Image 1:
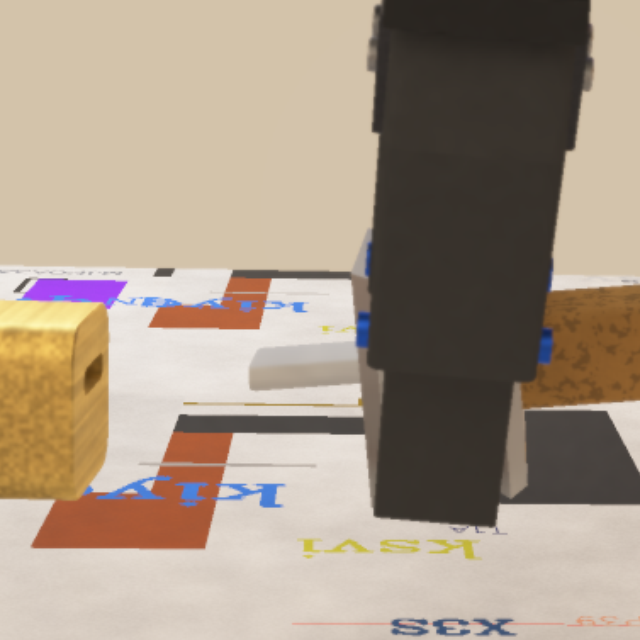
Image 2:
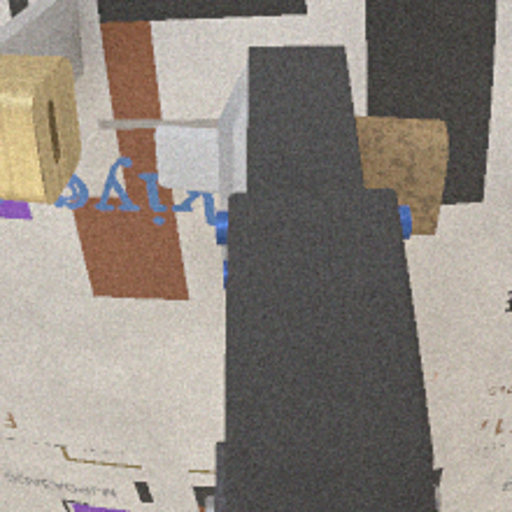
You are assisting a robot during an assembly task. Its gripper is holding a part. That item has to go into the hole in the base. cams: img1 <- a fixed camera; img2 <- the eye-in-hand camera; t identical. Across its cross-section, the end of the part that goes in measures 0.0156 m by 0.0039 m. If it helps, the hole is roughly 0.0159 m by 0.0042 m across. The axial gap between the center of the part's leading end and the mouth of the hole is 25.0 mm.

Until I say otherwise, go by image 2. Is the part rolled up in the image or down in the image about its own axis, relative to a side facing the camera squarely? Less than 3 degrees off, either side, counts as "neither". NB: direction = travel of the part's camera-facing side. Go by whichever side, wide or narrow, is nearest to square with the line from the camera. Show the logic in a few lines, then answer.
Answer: Across its tip, its midline runs from [157, 127] to [161, 183]
Square to the camera, that would run from [162, 123] to [156, 188]
So it's rolled about 32° down in the image
Final answer: Down
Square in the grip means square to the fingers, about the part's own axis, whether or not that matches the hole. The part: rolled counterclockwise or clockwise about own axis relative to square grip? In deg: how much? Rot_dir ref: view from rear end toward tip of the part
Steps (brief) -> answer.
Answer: Across its tip, its midline runs from [157, 127] to [161, 183]
Square in the fingers, that would run from [153, 136] to [165, 173]
So it's rolled about 25° clockwise
Final answer: 25 degrees clockwise
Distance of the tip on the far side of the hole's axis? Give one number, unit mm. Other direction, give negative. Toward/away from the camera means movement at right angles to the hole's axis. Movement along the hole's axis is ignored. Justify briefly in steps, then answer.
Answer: Image 2: tip at [159, 156], hole at [53, 131]
Image 1: tip at [254, 369], hole at [93, 373]
Let g be the gap along the axis, d the offset away from image 2's camera, and s the offset downward in image 2
s ≈ 4.1 mm
In image 2 it looks 23.3 mm out along the axis: 0.93 g + 0.36 d - 0.01 s = 23.3
In image 1 it looks -1.3 mm across the axis (down is positive): 0.96 d - 0.29 s = -1.3
Solving: g = 25.1 mm, d = -0.1 mm
Final answer: -0.1
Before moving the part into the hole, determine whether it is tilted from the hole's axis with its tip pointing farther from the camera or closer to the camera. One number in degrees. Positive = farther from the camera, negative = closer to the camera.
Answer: 5
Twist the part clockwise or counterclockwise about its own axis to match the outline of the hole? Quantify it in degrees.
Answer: 2 degrees clockwise
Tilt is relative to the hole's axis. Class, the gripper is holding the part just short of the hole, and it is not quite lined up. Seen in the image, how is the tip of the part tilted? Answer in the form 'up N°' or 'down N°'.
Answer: up 3°
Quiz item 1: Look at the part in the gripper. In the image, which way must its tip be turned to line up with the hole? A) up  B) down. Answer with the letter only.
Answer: B
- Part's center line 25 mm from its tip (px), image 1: [418, 357]
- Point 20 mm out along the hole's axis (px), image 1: [224, 376]
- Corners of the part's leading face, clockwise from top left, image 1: [258, 346], [261, 369], [250, 392], [247, 368]
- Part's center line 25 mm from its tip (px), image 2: [272, 167]
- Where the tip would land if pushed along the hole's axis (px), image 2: [52, 149]
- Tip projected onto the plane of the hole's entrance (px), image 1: [89, 365]
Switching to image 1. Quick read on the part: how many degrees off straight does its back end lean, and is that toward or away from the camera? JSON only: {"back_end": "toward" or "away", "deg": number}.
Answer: {"back_end": "toward", "deg": 2}
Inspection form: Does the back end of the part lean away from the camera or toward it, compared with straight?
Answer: The back end leans 2° toward the camera.
